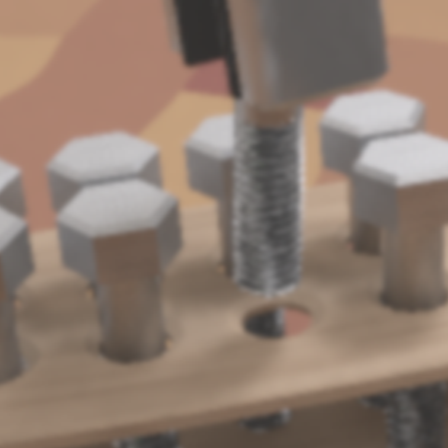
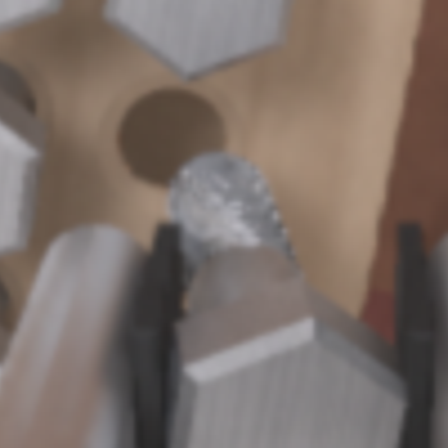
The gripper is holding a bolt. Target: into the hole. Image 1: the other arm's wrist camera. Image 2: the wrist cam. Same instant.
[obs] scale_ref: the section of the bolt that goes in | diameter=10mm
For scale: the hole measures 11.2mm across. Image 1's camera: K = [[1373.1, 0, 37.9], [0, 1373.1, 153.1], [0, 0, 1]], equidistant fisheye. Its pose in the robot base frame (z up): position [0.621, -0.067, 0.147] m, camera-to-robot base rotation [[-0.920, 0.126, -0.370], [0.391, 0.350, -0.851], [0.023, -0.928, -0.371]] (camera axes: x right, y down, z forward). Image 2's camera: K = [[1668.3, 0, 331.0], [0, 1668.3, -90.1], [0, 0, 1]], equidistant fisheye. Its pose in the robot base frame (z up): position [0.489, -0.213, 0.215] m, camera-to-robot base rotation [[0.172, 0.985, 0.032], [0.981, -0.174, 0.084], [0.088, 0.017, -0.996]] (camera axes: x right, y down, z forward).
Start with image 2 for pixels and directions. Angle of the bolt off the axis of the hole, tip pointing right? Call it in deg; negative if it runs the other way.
-5
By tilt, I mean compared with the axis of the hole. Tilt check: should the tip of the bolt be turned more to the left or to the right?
right
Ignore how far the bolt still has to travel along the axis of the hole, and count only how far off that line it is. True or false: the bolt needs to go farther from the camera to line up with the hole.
False
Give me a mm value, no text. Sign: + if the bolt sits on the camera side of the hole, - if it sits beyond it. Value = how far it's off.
-2.3
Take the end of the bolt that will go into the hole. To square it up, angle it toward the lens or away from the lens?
Toward the lens
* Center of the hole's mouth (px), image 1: (276, 312)
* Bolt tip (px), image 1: (267, 280)
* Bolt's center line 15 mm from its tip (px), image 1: (268, 189)
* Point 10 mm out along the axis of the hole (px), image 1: (272, 254)
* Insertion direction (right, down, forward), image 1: [0.14, 0.91, 0.38]
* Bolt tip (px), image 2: (218, 199)
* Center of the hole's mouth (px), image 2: (171, 144)
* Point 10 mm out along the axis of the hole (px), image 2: (168, 178)
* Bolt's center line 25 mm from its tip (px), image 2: (245, 290)
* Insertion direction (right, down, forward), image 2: [-0.06, -0.18, 0.98]
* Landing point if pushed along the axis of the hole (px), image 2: (218, 169)
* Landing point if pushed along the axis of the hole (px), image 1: (271, 331)
